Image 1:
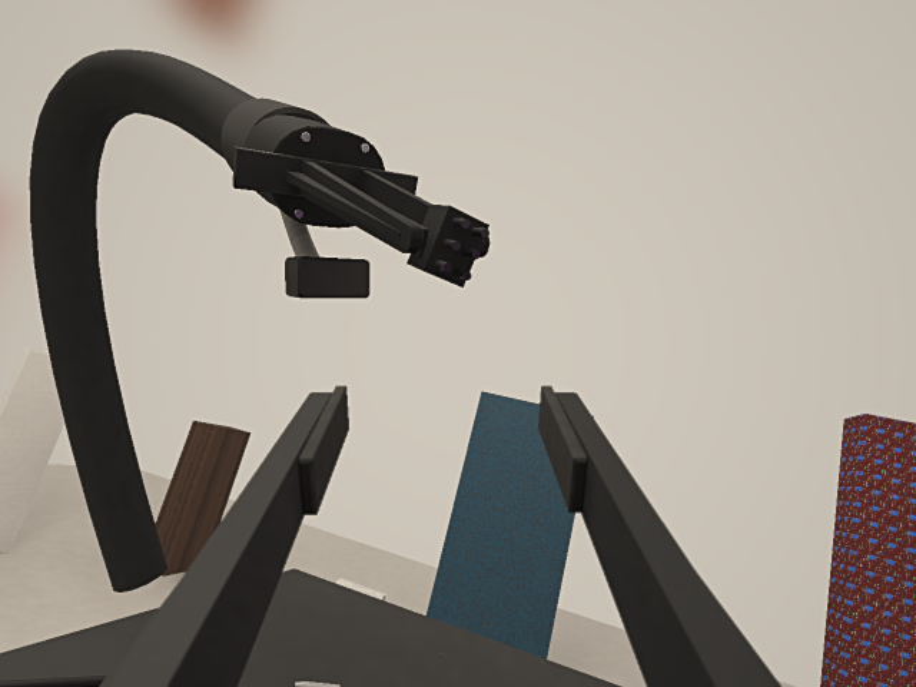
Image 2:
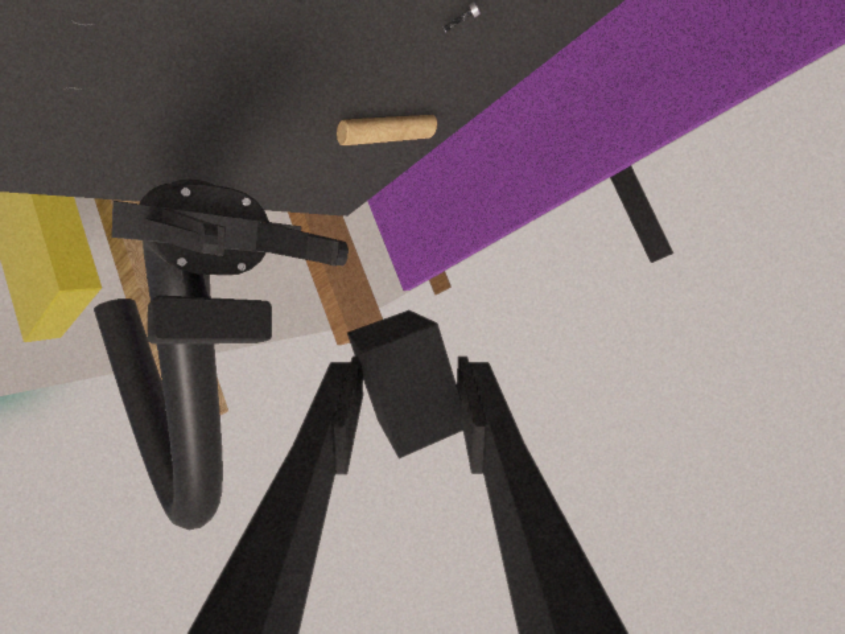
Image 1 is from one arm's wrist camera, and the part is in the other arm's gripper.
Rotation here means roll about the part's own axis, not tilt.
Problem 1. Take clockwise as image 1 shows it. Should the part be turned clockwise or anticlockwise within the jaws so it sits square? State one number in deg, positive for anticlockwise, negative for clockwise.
+18
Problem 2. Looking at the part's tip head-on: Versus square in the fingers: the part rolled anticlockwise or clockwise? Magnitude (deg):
18° clockwise
